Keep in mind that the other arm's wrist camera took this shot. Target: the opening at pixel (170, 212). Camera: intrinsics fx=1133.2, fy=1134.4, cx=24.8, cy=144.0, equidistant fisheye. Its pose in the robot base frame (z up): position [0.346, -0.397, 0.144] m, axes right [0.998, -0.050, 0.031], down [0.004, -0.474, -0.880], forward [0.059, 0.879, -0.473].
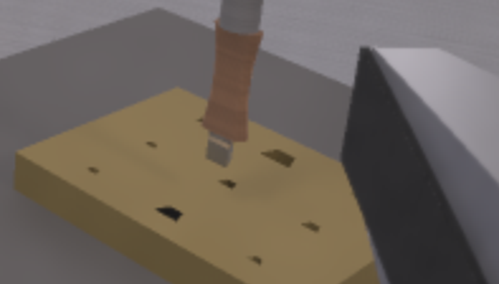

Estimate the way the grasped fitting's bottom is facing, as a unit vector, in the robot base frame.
[-0.03, -0.04, -1.00]
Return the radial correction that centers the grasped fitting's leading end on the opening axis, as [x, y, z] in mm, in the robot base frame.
[-8.9, -3.5, 0.0]
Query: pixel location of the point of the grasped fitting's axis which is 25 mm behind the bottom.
[238, 32]
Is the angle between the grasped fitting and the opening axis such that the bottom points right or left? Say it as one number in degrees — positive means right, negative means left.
-1
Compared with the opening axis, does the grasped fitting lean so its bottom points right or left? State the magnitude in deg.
Left, 1°
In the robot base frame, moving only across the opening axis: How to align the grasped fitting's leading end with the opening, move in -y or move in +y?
-y
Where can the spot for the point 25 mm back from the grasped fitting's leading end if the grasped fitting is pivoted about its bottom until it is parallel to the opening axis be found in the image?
[235, 34]
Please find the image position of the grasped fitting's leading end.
[220, 161]
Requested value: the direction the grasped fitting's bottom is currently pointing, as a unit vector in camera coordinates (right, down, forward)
[-0.06, 0.90, 0.44]
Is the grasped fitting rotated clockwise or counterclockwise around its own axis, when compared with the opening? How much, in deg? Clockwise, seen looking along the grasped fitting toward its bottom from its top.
Unclear from this view: somewhere between 23° clockwise and 20° counterclockwise. I'd look again from closer, or from another side.
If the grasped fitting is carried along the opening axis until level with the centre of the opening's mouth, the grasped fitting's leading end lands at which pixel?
[214, 202]
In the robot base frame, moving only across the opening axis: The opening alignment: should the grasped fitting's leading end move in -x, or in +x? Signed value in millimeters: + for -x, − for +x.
8.9
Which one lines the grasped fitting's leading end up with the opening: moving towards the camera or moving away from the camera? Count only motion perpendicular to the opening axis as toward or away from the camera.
Towards
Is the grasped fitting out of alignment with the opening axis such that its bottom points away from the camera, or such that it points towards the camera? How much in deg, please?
Towards, 2°
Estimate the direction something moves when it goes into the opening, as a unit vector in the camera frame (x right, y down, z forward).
[-0.03, 0.88, 0.47]
